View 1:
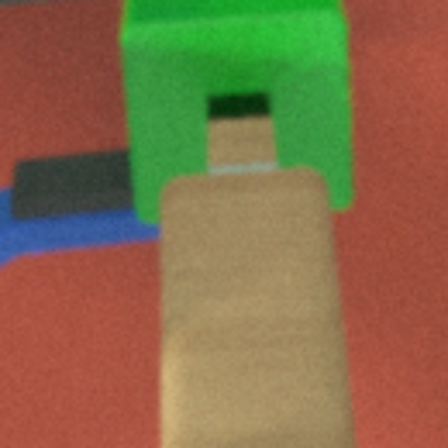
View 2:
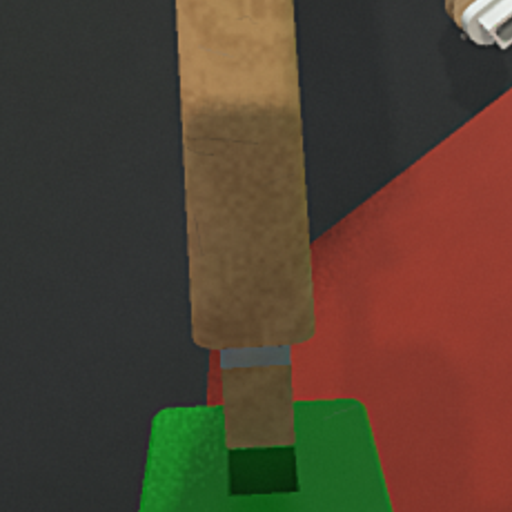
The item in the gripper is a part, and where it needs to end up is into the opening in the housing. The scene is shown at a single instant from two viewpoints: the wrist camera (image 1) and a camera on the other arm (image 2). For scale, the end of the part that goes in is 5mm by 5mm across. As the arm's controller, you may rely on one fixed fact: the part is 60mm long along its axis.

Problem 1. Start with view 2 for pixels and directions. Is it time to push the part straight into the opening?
Yes. It's lined up and straight, so guide it straight in.
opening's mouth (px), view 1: (240, 122)
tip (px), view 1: (241, 147)
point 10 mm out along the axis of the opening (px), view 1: (244, 193)
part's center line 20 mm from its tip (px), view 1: (251, 316)
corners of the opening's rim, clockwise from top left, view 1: (205, 95), (270, 90), (273, 148), (209, 153)
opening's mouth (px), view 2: (262, 470)
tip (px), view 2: (259, 426)
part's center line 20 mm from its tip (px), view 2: (245, 176)
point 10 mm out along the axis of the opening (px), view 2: (256, 351)
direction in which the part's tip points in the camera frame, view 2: [0.06, 0.98, 0.20]
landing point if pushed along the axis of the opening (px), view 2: (262, 470)
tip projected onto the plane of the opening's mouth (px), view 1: (240, 121)
